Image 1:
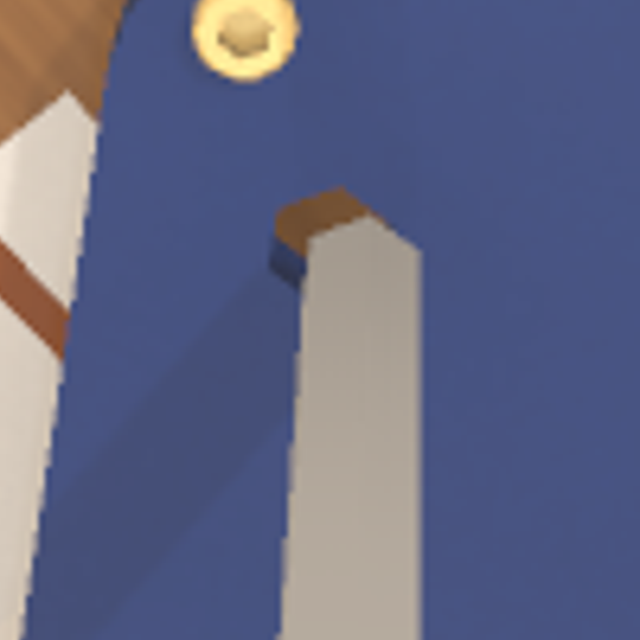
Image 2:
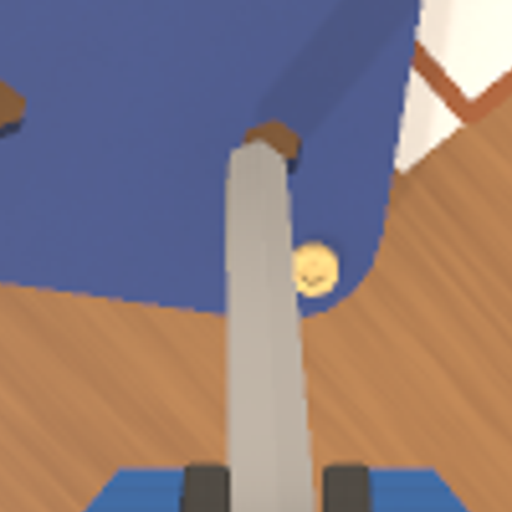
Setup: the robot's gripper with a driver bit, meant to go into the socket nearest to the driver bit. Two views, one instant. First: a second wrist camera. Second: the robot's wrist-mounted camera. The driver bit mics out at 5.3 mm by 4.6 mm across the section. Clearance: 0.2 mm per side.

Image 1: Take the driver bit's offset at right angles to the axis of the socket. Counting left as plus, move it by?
1 mm
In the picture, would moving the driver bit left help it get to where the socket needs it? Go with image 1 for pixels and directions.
Yes
